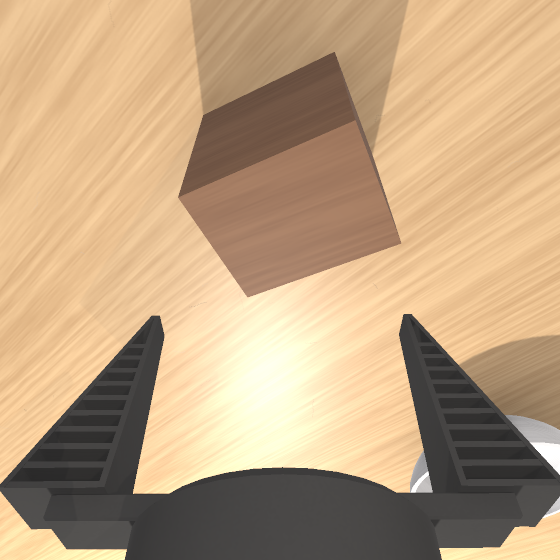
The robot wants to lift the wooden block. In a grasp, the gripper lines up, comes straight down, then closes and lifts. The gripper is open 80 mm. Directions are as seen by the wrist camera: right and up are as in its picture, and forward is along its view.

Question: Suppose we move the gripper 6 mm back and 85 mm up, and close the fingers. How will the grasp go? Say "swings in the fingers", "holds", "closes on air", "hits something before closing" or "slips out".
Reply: slips out

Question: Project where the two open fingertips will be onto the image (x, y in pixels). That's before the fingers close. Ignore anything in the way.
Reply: (156, 64) and (405, 62)

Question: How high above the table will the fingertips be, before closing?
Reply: 18 mm

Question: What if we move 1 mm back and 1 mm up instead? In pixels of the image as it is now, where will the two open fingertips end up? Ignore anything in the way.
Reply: (161, 324) and (401, 322)

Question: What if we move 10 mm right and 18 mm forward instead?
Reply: (200, 321) and (415, 319)

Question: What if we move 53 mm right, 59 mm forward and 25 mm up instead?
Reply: (308, 259) and (483, 258)
